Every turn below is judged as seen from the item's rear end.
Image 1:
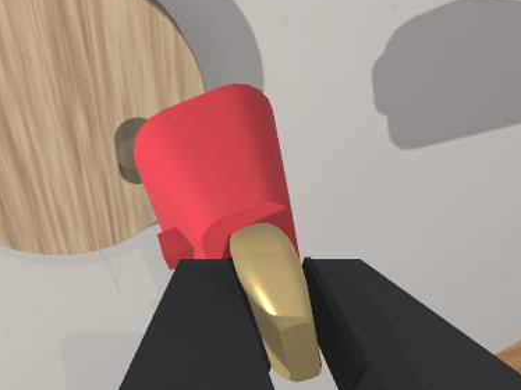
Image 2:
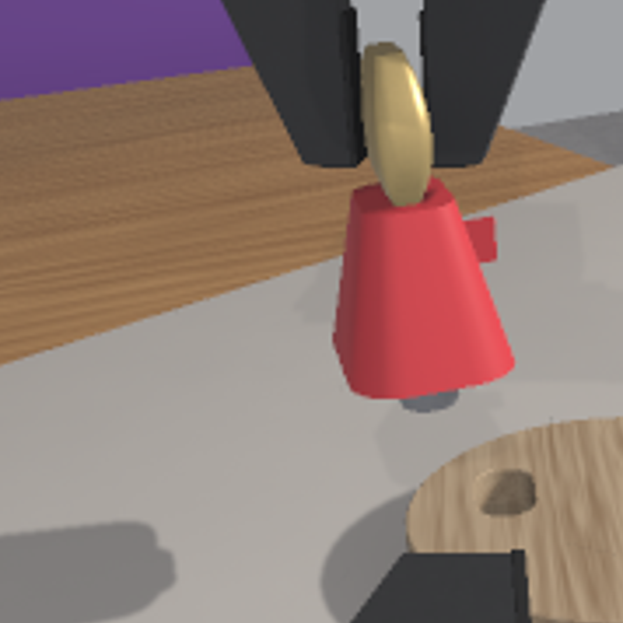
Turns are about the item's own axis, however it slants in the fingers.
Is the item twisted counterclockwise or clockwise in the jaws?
counterclockwise
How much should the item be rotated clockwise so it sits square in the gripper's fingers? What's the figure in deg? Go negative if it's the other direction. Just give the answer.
22.1
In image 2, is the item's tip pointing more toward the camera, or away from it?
away
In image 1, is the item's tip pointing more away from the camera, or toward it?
away
